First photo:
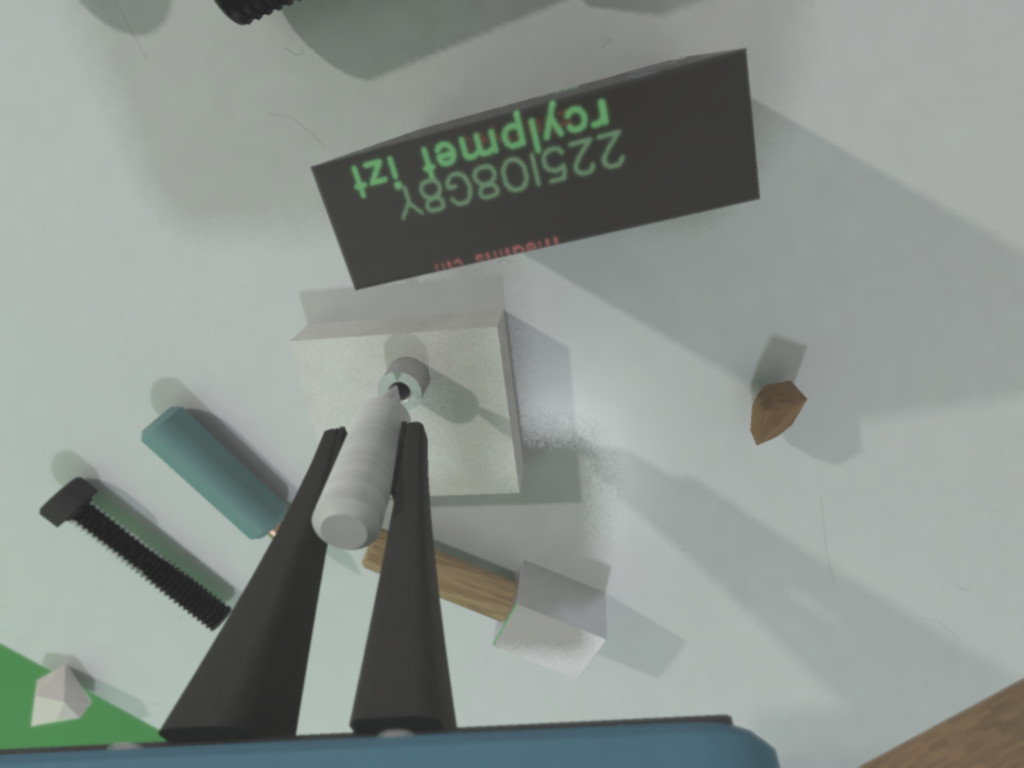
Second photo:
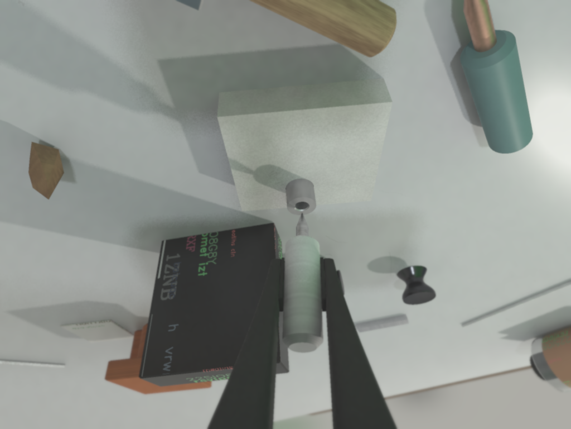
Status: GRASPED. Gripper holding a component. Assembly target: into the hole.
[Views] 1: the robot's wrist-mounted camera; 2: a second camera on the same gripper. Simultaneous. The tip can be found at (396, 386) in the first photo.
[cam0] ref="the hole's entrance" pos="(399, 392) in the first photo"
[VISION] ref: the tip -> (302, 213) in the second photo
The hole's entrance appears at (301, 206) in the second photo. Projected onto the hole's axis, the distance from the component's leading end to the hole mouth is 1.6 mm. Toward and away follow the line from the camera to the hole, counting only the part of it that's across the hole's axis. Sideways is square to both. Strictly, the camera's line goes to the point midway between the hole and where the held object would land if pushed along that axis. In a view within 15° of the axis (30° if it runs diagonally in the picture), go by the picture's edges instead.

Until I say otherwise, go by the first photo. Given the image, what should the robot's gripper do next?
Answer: Tilt the component's back end 6.2° to the left, pivoting on its tip. Shift the component 1.5 mm to the right and 1.9 mm away from the viewer. Then slide it straight in.
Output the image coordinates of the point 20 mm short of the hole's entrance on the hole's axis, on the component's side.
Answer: (375, 432)
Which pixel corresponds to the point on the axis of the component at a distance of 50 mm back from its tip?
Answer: (346, 525)
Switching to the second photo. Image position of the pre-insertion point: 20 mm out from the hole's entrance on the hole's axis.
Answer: (306, 251)
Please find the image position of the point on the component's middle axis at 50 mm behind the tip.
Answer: (302, 342)
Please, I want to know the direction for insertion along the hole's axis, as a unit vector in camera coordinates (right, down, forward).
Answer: [-0.06, -0.81, 0.59]
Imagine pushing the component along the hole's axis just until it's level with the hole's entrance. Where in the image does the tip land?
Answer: (301, 210)
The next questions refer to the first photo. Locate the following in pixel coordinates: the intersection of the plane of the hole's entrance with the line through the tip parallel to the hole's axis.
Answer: (397, 383)
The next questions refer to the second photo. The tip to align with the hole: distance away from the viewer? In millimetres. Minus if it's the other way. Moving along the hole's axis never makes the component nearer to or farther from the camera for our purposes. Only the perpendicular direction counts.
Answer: -2.4
